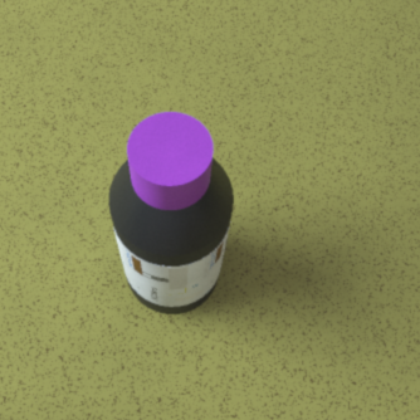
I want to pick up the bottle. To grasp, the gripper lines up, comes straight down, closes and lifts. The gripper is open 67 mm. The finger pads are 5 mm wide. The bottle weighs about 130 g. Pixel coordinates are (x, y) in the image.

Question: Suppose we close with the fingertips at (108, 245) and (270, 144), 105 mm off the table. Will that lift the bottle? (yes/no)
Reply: no
